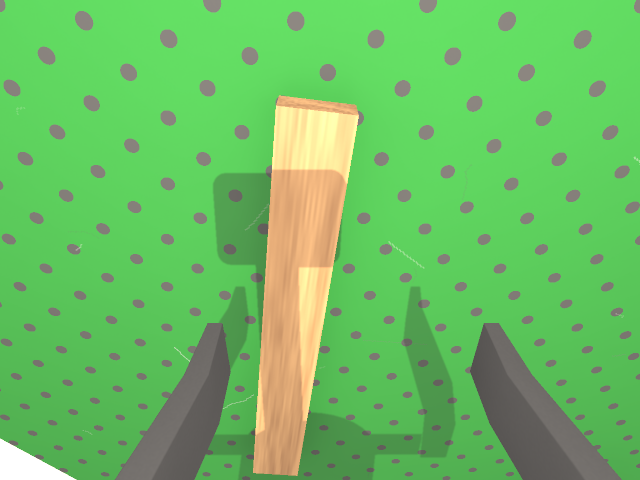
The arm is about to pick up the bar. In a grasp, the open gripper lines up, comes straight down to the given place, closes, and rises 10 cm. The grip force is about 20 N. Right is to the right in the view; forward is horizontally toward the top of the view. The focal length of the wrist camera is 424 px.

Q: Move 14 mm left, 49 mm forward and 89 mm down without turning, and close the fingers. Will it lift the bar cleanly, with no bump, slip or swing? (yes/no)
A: yes

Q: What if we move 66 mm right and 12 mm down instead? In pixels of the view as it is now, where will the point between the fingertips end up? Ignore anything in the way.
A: (547, 320)

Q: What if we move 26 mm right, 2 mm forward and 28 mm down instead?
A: (418, 285)

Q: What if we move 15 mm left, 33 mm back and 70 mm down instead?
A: (308, 286)
